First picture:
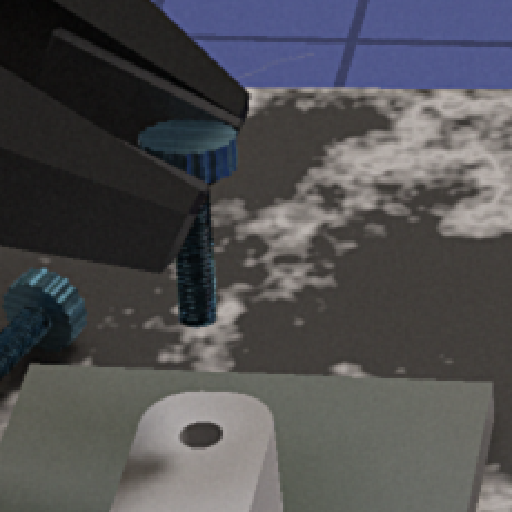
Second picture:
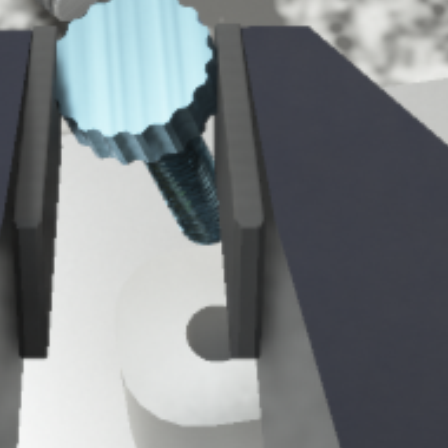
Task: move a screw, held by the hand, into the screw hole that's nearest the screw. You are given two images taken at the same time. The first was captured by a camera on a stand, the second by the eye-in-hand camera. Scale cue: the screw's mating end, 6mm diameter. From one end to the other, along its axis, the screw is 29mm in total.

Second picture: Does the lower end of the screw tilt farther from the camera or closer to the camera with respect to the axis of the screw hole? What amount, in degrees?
Farther, 1.1°
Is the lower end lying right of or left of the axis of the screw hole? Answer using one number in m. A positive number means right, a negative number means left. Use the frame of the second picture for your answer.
-0.0002
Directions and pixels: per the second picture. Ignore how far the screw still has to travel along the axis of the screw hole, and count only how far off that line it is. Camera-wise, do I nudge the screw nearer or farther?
nearer
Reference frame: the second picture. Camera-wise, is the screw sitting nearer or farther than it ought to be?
farther
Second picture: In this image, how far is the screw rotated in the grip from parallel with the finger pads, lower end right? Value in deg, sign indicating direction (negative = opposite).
15.1
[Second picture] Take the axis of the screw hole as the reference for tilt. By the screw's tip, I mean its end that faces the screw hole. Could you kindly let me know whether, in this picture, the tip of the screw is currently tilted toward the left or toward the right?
The tip is tilted toward the right.
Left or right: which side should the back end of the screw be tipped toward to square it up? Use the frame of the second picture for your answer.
Right
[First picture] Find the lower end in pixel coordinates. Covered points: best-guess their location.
(198, 320)
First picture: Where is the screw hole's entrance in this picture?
(201, 435)
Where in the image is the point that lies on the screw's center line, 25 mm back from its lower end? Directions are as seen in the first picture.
(189, 164)
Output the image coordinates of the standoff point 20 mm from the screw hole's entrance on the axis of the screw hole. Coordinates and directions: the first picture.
(187, 331)
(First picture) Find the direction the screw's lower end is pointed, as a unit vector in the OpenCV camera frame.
[0.03, 0.87, 0.49]
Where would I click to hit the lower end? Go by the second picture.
(209, 219)
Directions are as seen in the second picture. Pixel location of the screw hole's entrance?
(217, 333)
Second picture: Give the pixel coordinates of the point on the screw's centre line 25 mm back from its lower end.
(142, 89)
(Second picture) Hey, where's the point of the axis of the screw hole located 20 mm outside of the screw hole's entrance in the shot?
(212, 246)
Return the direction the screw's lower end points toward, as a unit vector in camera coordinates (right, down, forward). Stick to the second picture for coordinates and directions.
[0.32, 0.52, 0.79]
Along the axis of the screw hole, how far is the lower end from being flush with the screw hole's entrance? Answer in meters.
0.0221 m
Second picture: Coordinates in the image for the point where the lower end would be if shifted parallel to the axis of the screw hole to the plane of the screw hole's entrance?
(214, 318)
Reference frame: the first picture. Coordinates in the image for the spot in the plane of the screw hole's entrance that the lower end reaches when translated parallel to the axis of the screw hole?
(212, 435)
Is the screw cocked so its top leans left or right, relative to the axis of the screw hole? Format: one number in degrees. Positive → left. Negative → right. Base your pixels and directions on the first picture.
-3.6
